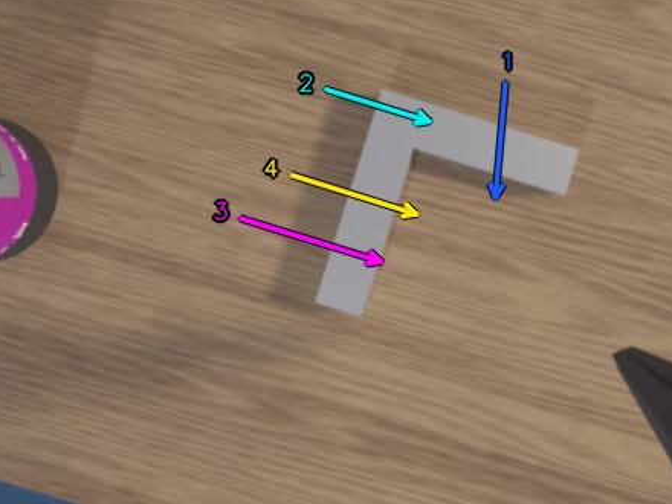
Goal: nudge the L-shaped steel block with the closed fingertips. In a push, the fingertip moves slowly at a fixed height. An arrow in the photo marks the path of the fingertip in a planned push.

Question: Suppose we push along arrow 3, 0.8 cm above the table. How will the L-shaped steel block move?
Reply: It slides, and turns counterclockwise by about 20° (seen from above).
